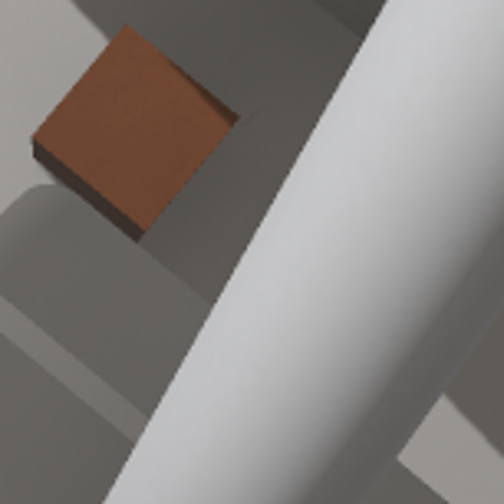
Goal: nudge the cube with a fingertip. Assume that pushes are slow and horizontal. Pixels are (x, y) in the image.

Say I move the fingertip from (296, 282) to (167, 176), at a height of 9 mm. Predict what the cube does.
It slides along with almost no turn.
